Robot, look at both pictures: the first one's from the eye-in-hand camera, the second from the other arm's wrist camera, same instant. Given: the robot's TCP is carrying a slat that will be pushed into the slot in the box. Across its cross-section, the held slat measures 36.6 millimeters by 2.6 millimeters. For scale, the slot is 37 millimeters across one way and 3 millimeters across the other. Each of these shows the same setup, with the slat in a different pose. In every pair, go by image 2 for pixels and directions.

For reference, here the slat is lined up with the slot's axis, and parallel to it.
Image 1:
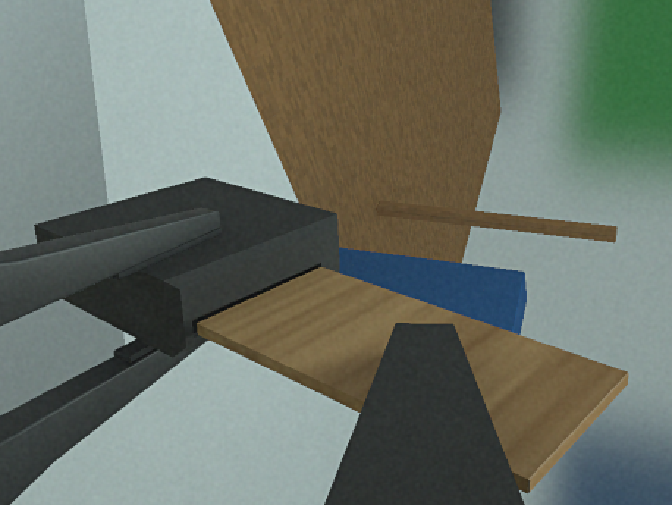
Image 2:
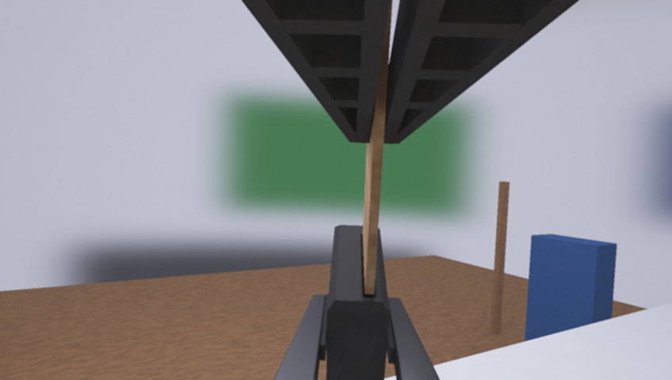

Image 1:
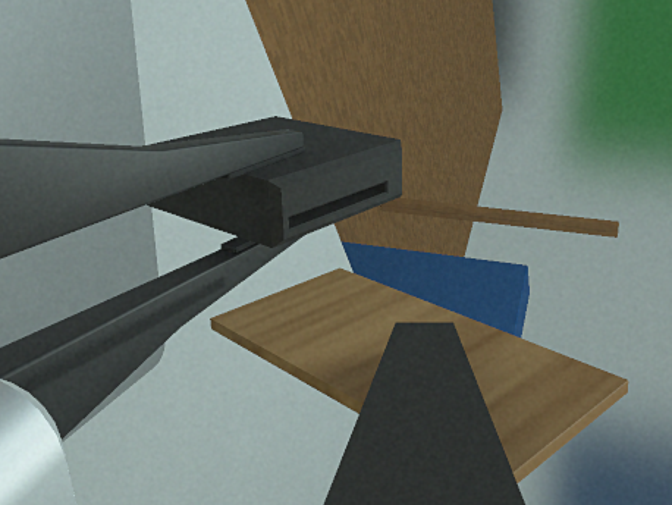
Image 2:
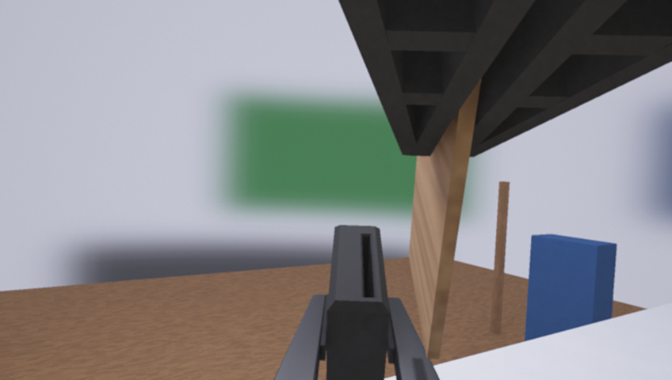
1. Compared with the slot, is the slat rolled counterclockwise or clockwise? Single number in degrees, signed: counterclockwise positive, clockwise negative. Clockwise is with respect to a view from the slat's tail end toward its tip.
0.0
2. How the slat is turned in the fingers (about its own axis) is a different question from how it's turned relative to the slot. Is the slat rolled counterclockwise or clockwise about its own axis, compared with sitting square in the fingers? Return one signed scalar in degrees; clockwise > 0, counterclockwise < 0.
-0.1
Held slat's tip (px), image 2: (421, 299)
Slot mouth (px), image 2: (367, 261)
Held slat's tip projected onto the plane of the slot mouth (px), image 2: (418, 327)
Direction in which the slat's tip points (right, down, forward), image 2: [0.01, 0.87, 0.49]

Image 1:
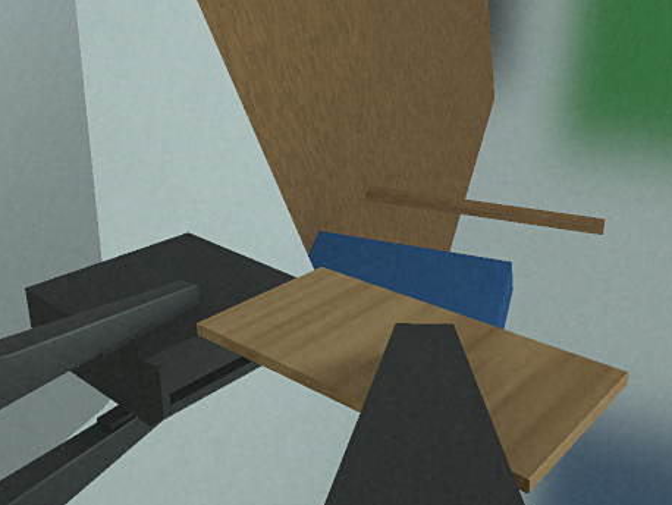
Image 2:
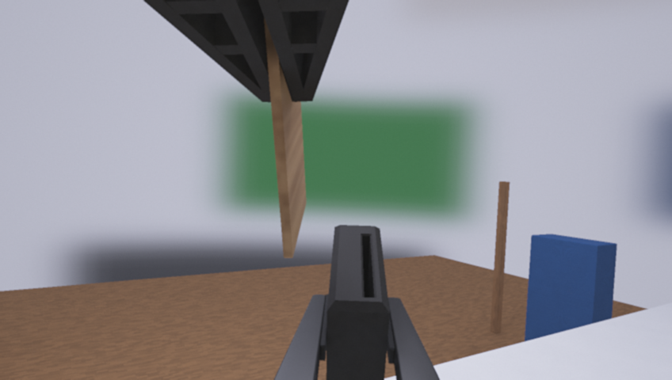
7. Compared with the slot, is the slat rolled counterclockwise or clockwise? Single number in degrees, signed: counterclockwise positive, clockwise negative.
0.0
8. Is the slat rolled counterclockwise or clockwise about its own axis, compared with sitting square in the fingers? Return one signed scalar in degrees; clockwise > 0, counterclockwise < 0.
0.0
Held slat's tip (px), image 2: (296, 227)
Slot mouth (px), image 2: (367, 261)
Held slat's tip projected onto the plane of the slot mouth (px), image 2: (297, 259)
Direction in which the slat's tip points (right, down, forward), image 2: [0.02, 0.92, 0.39]

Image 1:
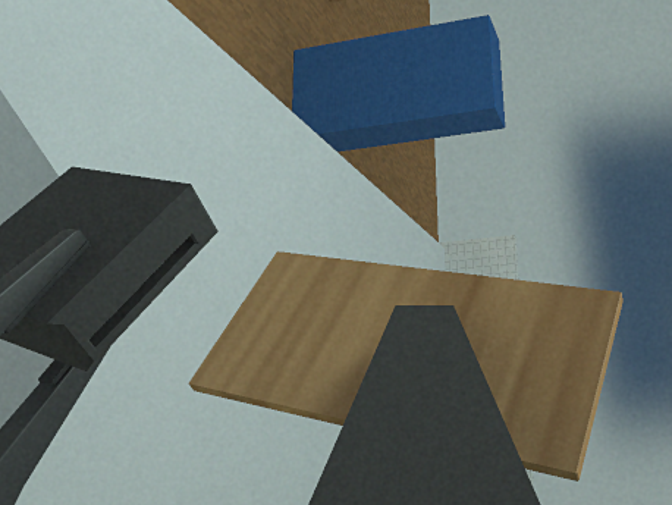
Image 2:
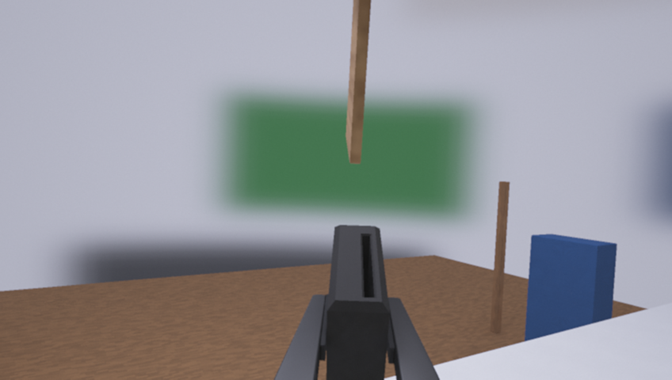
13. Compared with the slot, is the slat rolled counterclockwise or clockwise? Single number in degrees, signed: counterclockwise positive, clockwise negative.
2.2
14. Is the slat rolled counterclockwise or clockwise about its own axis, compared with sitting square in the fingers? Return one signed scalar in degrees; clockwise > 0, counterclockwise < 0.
-26.1
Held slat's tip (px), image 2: (352, 148)
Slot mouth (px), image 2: (367, 261)
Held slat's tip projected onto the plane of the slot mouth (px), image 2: (348, 268)
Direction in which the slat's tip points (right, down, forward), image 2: [-0.05, 0.95, 0.30]

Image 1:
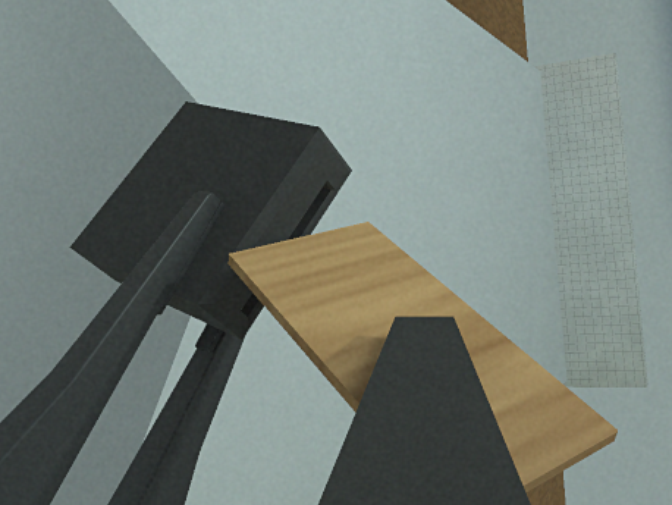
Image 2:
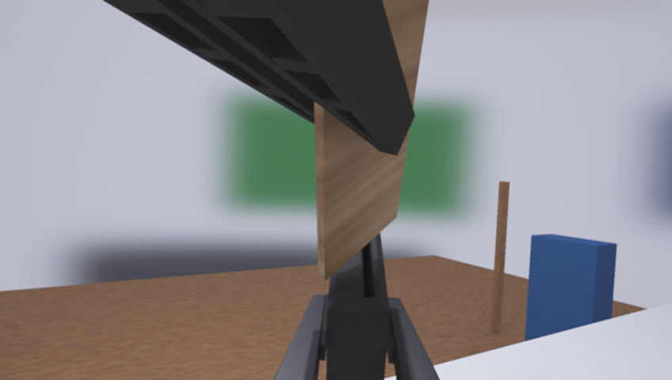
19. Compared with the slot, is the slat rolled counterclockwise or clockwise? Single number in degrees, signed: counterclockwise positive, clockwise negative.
-39.2
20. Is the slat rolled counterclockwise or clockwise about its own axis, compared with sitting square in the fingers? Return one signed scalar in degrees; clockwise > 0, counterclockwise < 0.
1.5
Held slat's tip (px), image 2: (360, 245)
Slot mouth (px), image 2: (367, 261)
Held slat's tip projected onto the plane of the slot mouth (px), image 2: (359, 258)
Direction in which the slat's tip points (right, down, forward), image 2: [-0.01, 0.74, 0.67]
